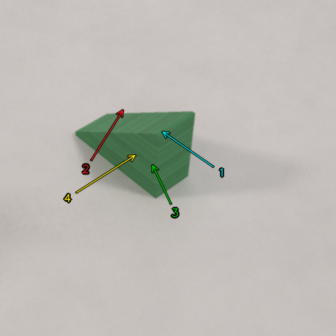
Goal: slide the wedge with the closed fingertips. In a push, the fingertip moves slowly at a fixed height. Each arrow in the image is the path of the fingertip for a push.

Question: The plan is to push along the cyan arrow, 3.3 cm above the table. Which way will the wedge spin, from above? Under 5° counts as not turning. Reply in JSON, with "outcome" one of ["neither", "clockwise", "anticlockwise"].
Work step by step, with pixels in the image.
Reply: The push goes from [213, 166] to [162, 132].
In the image, it goes mostly left.
The center of mass is at [141, 143]. Projected to the push's height, it's at [142, 117].
The push's line passes through the center of mass.
Pushing left, through the center of mass, slides it with almost no turn.
Answer: {"outcome": "neither"}
